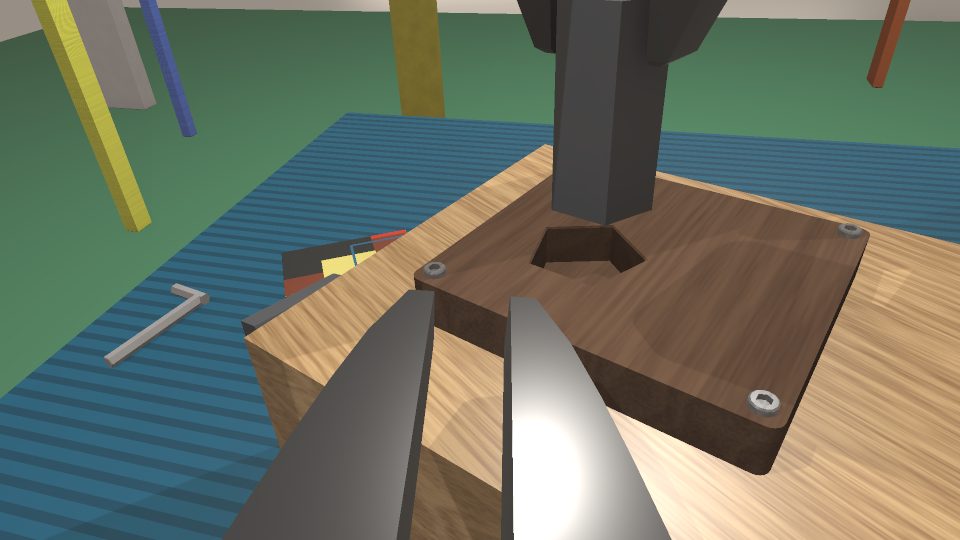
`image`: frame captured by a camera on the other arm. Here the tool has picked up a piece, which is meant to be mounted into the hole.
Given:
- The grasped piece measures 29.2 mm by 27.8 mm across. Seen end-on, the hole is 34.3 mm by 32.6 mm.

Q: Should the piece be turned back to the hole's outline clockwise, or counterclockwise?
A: counterclockwise
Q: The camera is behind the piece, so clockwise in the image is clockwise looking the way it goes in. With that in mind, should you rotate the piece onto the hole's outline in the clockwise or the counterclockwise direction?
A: Rotate it in the counterclockwise direction.
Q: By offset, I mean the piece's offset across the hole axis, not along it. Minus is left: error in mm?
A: 3.3 mm
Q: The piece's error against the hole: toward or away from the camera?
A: Away
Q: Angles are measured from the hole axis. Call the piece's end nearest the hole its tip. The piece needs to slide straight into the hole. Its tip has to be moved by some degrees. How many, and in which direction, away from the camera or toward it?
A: 4 degrees, away from the camera.
